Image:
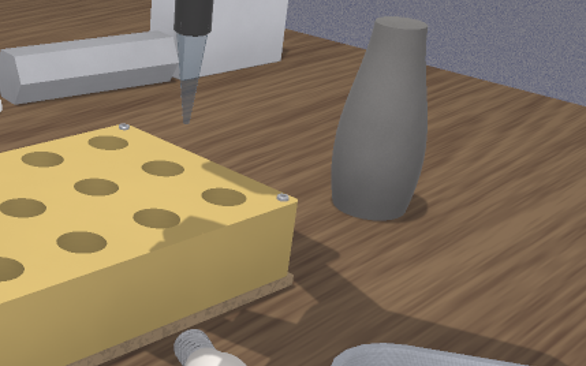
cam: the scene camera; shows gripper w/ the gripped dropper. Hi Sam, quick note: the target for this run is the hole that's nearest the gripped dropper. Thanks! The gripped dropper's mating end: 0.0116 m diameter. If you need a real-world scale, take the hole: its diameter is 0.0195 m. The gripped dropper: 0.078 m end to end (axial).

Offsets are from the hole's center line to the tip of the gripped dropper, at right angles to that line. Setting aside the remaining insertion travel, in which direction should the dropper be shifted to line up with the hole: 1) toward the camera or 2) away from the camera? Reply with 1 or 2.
2

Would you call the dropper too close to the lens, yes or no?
Yes
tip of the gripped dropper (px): [186, 123]
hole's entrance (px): [156, 218]
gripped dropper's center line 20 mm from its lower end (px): [189, 71]
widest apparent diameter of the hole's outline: 48 px
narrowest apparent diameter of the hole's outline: 20 px

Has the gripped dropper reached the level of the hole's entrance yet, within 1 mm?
no
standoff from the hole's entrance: 43 mm
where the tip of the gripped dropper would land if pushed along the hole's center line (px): [177, 224]
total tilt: 1°
